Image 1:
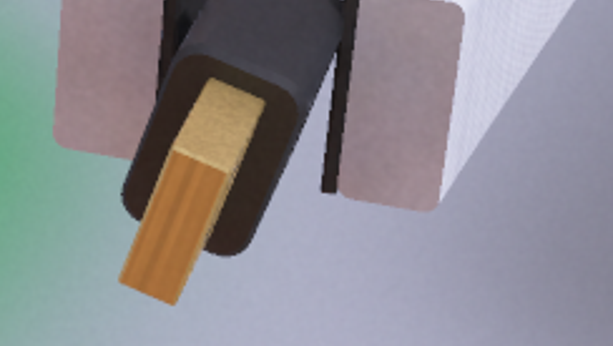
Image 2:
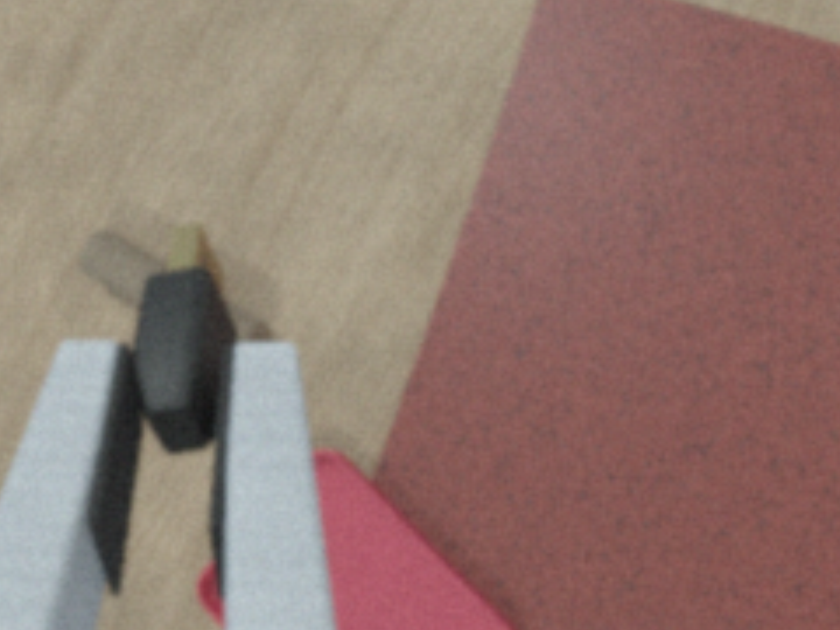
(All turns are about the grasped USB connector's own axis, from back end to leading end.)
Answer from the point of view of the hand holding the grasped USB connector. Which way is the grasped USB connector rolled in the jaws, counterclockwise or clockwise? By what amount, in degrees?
counterclockwise, 15.1°
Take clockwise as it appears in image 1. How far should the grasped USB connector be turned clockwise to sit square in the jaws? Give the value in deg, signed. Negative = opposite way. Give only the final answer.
-15.1
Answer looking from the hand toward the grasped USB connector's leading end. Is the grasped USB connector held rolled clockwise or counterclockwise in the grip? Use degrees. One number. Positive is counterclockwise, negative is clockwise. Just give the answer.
15.1
